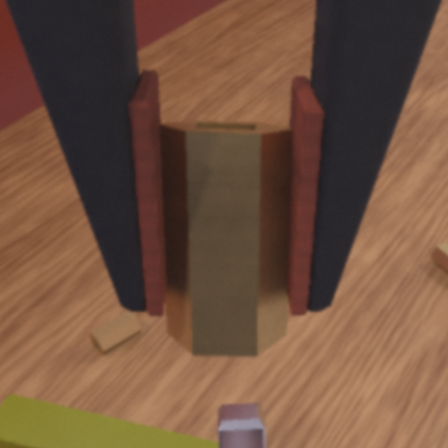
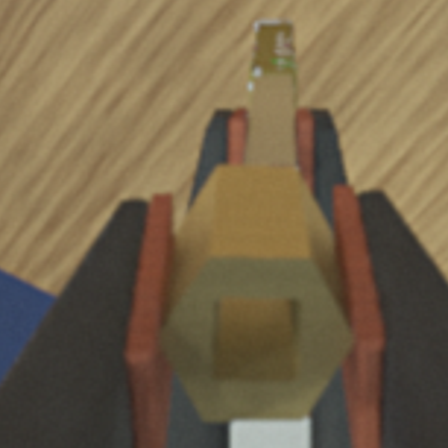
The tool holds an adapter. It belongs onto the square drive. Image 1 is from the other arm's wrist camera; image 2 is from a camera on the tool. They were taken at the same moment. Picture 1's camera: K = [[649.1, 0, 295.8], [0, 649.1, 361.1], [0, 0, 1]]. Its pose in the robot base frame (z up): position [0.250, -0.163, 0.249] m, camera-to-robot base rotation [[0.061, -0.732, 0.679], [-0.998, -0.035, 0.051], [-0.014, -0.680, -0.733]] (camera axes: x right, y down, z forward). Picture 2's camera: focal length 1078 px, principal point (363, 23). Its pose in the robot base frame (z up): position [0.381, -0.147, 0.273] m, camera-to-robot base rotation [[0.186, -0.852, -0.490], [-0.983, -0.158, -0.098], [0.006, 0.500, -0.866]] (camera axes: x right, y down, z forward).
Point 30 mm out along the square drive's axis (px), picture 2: (266, 304)
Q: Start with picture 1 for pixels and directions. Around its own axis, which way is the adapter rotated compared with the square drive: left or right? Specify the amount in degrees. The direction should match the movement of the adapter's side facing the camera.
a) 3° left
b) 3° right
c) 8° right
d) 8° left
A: a
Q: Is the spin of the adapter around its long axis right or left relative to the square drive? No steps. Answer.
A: Left
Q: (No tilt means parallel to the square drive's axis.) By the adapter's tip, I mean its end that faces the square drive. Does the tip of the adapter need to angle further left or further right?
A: Further right
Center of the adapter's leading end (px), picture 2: (254, 229)
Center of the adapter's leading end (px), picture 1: (227, 336)
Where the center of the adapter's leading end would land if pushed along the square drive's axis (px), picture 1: (230, 411)
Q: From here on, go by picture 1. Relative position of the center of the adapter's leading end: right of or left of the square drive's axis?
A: Left
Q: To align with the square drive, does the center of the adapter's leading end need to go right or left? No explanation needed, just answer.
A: Right
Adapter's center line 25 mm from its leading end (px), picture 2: (256, 336)
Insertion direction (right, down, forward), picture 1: [-0.01, 0.91, 0.42]
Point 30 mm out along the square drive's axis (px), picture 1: (234, 187)
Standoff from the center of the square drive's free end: 11.1 mm
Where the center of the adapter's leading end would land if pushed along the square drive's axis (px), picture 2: (257, 195)
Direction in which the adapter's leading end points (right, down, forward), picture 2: [-0.11, -0.14, 0.98]
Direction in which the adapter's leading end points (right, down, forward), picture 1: [-0.04, 0.91, 0.42]
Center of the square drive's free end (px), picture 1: (240, 411)
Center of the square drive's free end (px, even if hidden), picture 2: (270, 195)
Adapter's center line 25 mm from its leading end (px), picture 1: (226, 131)
